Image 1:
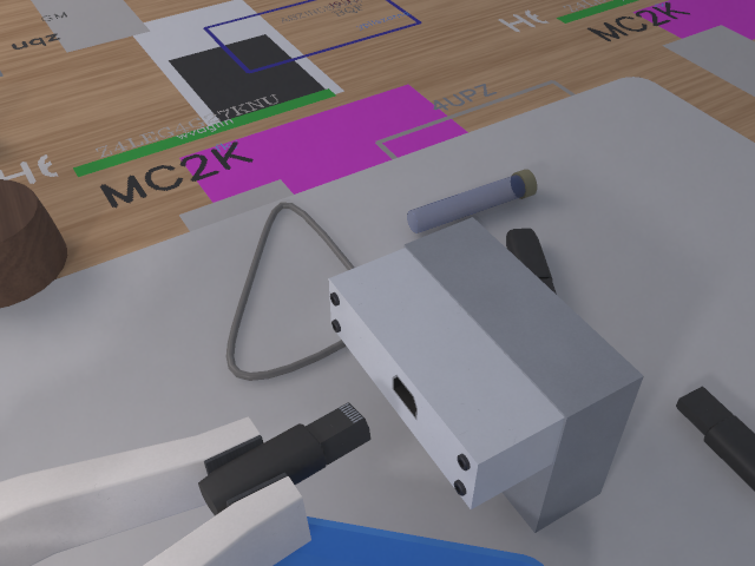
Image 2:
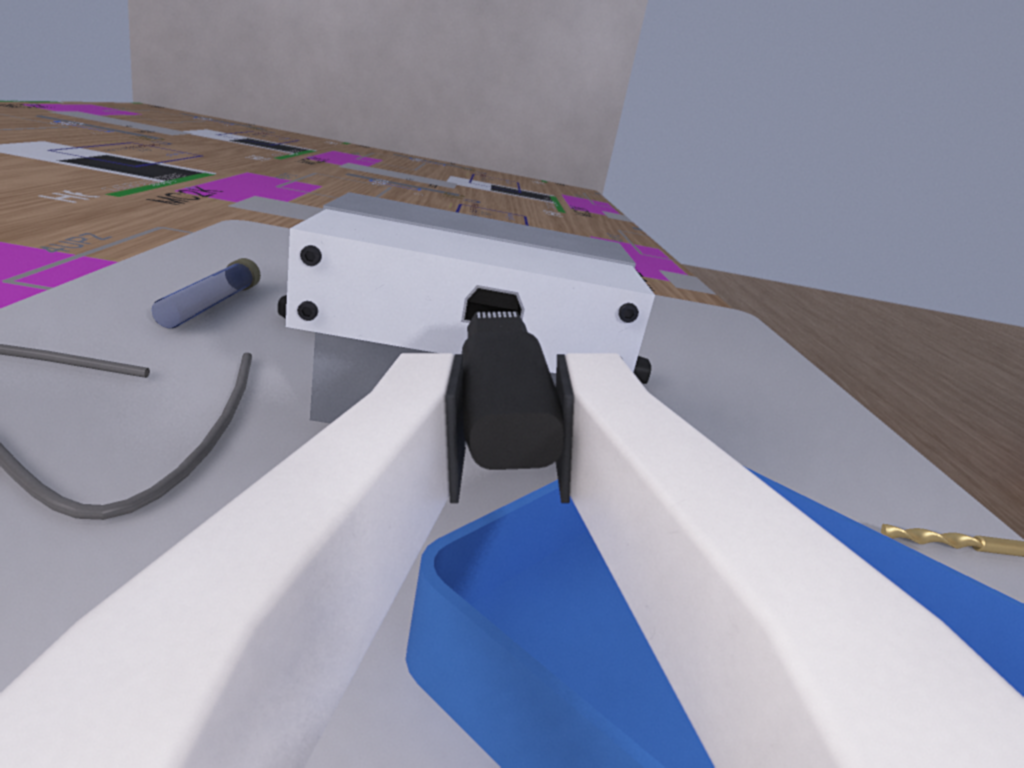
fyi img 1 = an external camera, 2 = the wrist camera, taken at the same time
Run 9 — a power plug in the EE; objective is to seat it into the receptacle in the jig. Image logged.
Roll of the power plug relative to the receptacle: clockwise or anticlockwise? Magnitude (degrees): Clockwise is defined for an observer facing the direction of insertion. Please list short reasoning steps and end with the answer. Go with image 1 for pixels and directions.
Across its tip, its midline runs from (347, 407) to (370, 430)
Matched to the receptacle, that would run from (346, 405) to (370, 432)
So it's rolled about 10° anticlockwise
So: 10° anticlockwise

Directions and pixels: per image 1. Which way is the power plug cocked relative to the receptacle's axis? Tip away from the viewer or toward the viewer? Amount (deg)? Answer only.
3° away

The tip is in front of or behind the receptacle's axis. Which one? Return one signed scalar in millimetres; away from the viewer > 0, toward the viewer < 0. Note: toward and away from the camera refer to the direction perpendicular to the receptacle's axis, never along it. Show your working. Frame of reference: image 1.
Image 1: tip at (358, 418), receptacle at (404, 394)
Image 2: tip at (496, 329), receptacle at (494, 308)
Let g be the gap along the axis, d the offset away from image 1's camera, and s the offset downward in image 1
s ≈ 0.4 mm
In image 1 it looks 16.6 mm out along the axis: 0.94 g + 0.35 d = 16.6
In image 2 it looks 4.7 mm out along the axis: 0.29 g + 0.75 d + 0.59 s = 4.7
Solving: g = 18.0 mm, d = -1.0 mm
So: -1.0

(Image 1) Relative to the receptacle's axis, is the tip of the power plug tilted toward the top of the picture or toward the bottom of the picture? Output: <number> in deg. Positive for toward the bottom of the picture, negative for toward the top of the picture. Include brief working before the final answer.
Tip at (358, 418)
50 mm back along its center line: (217, 499)
If it were straight, that would be at (211, 489)
The difference has a component of 10.8 px toward the bottom of the picture
At about 3.44 px/mm, that's 10.8 / 3.44 = 3.1 mm
Its rear end leans asin(3.1 / 50) = 4° that way, so its tip points toward the top of the picture
So: -4
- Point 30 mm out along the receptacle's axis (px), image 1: (324, 433)
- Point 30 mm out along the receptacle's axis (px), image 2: (490, 349)
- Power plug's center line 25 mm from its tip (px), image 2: (504, 371)
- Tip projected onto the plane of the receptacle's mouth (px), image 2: (497, 306)
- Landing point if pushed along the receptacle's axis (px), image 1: (406, 395)
